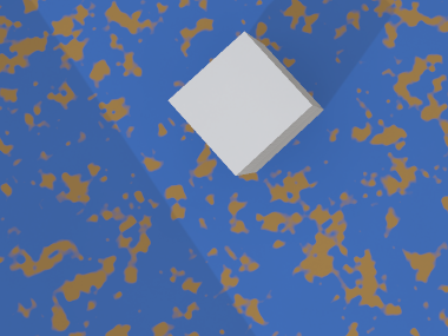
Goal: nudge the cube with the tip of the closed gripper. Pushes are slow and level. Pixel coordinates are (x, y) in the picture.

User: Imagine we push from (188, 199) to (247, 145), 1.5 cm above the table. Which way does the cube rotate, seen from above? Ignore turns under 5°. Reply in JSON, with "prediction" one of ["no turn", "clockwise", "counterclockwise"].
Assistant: {"prediction": "counterclockwise"}
